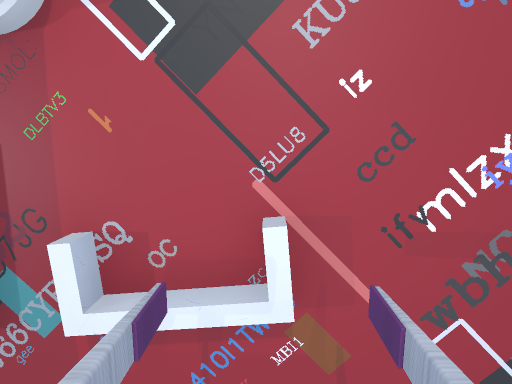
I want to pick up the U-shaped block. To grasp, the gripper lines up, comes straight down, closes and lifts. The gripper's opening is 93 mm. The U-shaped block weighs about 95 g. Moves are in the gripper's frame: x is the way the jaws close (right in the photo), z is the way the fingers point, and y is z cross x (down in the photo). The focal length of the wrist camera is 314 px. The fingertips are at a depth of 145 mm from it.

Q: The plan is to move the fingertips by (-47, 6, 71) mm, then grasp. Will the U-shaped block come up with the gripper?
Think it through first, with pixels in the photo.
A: Open fingertips: (133, 254) and (266, 256)
Their height above the table: 11 mm
Way in: a finger hits the U-shaped block at (268, 253).
Answer: No.

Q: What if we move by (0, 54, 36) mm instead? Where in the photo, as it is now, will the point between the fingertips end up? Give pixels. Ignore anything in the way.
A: (266, 353)

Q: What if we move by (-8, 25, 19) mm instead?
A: (251, 324)
